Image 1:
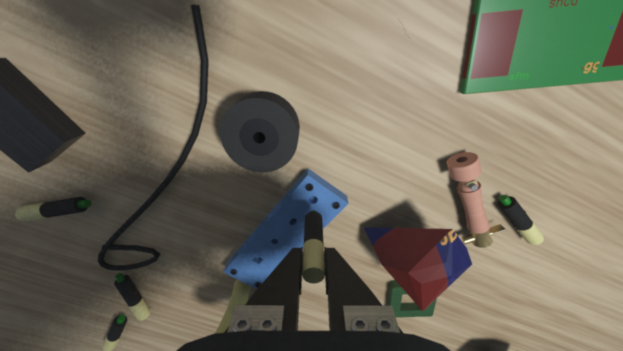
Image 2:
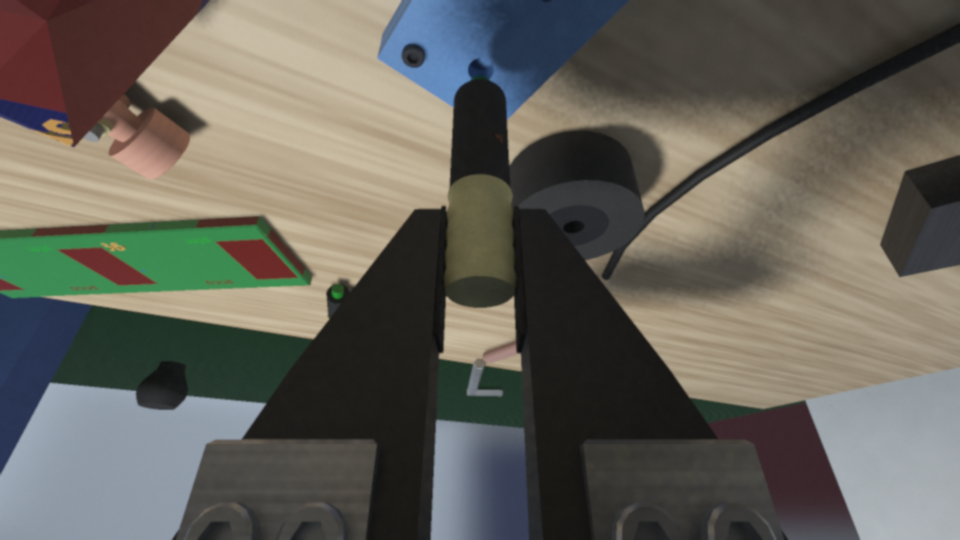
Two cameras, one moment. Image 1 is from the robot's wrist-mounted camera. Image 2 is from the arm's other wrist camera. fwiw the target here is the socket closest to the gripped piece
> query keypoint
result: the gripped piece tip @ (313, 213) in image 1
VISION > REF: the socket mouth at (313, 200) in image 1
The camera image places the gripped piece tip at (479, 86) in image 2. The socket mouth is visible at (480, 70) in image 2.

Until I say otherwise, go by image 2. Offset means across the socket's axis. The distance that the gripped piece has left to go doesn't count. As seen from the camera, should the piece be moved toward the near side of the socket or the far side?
far
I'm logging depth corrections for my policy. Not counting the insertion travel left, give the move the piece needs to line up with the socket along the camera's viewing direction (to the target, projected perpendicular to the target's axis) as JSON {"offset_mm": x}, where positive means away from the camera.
{"offset_mm": 3.0}
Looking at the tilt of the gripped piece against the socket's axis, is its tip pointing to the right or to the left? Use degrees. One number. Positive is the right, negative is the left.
0
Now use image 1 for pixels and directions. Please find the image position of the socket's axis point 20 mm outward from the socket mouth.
(313, 219)
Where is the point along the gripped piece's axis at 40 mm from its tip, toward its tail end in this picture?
(313, 265)
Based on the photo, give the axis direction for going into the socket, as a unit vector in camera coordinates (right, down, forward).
[0.01, -0.46, 0.89]
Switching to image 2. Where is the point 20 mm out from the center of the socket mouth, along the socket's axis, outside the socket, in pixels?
(480, 134)
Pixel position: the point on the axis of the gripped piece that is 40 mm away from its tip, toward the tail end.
(479, 258)
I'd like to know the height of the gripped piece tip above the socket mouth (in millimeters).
9.7 mm
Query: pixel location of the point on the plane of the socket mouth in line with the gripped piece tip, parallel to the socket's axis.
(480, 57)
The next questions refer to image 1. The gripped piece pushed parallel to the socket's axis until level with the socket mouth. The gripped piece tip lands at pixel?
(313, 204)
